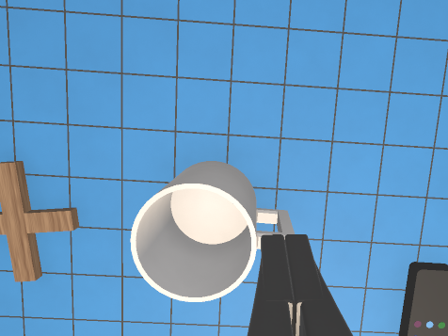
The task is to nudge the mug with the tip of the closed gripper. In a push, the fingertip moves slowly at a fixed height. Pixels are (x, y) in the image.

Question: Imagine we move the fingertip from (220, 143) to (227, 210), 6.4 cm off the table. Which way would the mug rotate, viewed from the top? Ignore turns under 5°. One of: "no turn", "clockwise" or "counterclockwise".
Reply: clockwise
